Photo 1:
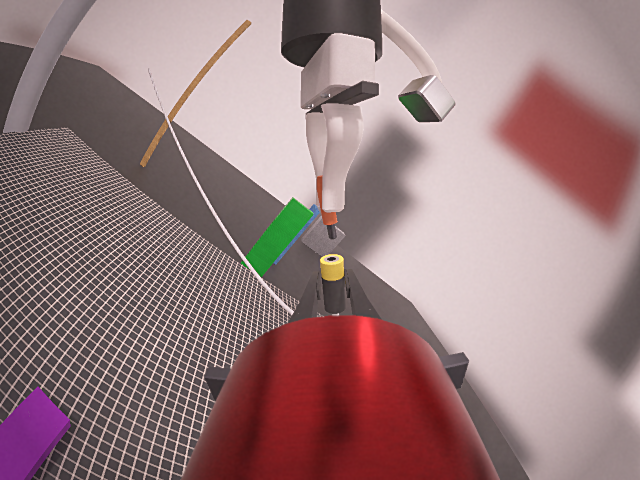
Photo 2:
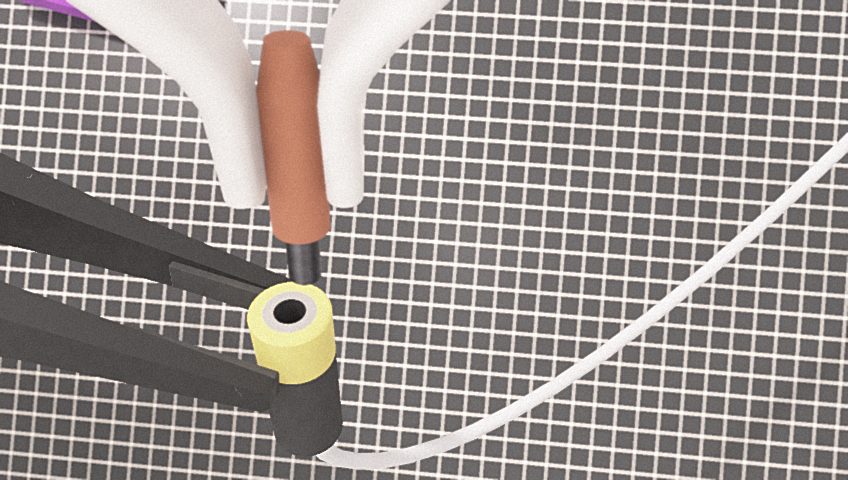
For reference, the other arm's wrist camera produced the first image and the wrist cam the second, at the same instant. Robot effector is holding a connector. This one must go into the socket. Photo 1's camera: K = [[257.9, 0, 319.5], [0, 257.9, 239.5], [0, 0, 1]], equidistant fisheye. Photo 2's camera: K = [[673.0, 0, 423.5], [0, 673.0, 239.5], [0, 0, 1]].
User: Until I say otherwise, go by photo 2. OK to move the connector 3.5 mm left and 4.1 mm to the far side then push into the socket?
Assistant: No. Swing the connector's rear end 2 degrees left and 5 degrees to the near side, pivoting on its tip. Then make that move, and push it straight in.
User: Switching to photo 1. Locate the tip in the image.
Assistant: [333, 238]
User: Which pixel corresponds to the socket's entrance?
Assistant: [331, 258]
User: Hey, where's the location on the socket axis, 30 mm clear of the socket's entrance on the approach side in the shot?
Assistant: [328, 215]
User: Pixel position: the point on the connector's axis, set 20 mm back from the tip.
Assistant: [327, 209]
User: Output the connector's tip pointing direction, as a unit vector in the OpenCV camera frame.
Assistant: [0.18, 0.91, 0.36]
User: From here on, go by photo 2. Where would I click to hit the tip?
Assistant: [305, 278]
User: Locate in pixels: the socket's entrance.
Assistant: [289, 311]
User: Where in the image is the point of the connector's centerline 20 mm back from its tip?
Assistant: [297, 178]
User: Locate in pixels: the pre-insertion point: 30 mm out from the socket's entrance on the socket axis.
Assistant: [269, 184]
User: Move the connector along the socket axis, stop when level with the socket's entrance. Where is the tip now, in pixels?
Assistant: [311, 325]
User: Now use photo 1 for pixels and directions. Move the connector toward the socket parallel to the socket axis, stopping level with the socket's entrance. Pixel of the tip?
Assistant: [334, 255]
